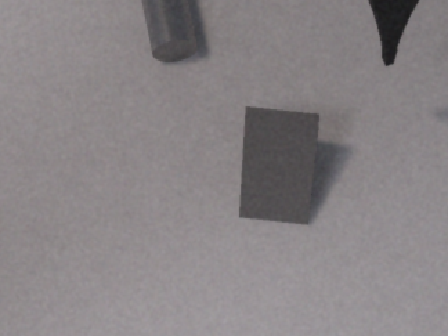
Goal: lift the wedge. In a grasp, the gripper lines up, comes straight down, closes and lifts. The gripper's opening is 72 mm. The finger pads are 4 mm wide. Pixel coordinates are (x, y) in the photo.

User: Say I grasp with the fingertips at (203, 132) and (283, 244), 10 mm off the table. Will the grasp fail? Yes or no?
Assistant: Yes
